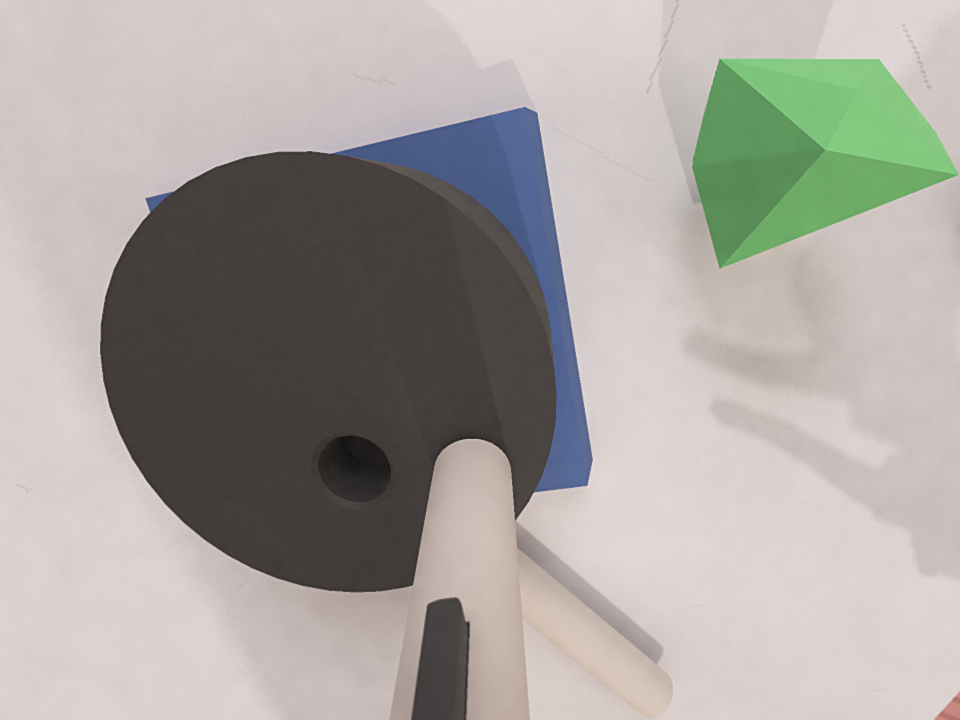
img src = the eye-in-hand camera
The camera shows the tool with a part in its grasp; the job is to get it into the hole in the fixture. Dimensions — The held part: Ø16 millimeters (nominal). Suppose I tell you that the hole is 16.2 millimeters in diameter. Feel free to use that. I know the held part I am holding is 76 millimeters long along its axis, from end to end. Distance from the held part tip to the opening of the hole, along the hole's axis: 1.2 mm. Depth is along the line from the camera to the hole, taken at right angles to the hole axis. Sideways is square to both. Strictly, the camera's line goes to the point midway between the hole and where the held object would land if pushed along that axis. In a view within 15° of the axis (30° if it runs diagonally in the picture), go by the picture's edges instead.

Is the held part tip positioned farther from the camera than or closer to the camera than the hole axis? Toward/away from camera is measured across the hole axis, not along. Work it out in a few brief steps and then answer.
Leading end at (472, 473), hole at (352, 472)
Gap along the axis ≈ 1.2 mm
Pushed straight in, it lands at (473, 470)
Its miss has a component of 50.2 px closer to the camera
Scale that way ≈ 4.11 px/mm
Offset = 50.2 / 4.11 = 12.2 mm
Final answer: Closer
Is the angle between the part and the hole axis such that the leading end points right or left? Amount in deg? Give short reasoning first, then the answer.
Leading end at (472, 473)
30 mm back along its center line: (467, 579)
If it were straight, that would be at (449, 572)
The difference has a component of 19.1 px right
At about 6.5 px/mm, that's 19.1 / 6.5 = 2.9 mm
Its tail end leans asin(2.9 / 30) = 6° that way, so its leading end points left
Final answer: 6 deg left
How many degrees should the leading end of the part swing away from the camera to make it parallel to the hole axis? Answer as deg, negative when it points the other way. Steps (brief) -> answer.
Leading end at (472, 473)
30 mm back along its center line: (467, 579)
If it were straight, that would be at (449, 572)
The difference has a component of 0.2 px farther from the camera
At about 5.39 px/mm, that's 0.2 / 5.39 = 0.0 mm
Its tail end leans asin(0.0 / 30) = 0° that way
Final answer: 0
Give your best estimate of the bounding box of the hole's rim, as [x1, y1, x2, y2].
[316, 437, 389, 504]
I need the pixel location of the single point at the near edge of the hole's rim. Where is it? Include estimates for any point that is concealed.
(364, 441)
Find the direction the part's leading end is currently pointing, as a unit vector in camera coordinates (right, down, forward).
[0.01, -0.34, 0.94]
